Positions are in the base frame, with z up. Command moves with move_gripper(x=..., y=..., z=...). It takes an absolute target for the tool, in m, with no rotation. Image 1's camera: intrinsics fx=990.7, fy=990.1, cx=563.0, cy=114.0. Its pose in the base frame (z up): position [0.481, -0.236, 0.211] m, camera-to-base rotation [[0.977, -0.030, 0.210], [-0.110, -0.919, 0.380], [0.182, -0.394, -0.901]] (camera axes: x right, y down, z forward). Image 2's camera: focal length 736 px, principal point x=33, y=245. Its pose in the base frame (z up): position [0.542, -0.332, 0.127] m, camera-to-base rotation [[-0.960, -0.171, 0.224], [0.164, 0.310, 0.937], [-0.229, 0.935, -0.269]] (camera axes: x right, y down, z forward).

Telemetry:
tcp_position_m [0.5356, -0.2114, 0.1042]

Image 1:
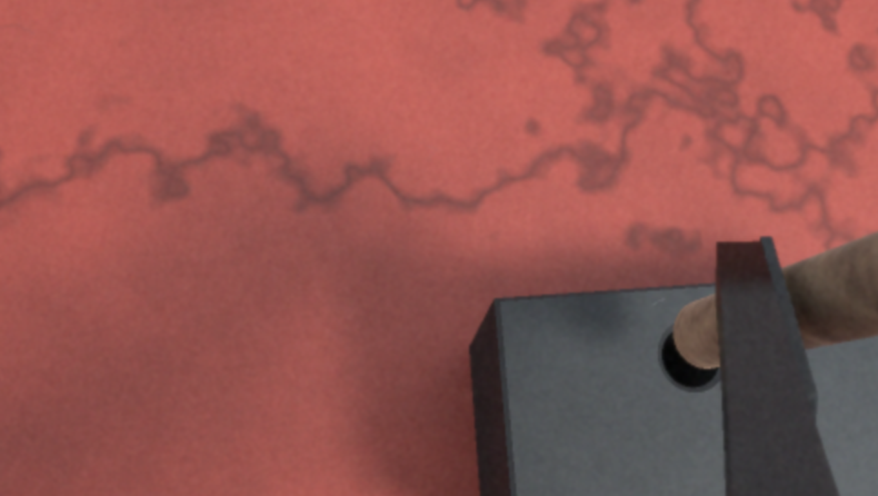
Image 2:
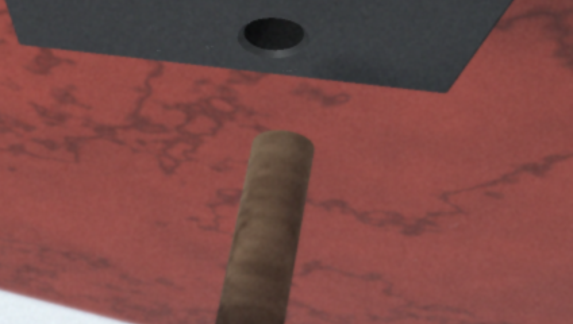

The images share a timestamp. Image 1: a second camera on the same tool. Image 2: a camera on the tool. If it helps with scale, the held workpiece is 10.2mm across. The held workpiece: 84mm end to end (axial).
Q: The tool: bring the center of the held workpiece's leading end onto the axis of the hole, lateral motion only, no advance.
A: move_gripper(x=0.5402, y=-0.2114, z=0.1042)
